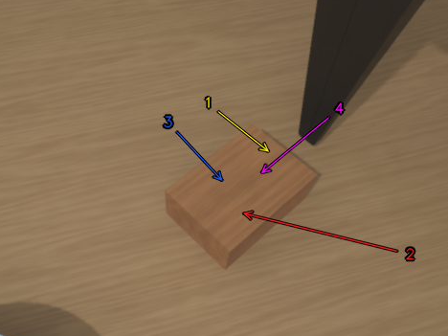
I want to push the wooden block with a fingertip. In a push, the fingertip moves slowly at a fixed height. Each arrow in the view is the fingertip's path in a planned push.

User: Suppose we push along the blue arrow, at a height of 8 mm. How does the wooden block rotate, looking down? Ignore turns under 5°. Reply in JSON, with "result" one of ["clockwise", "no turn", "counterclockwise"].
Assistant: {"result": "no turn"}
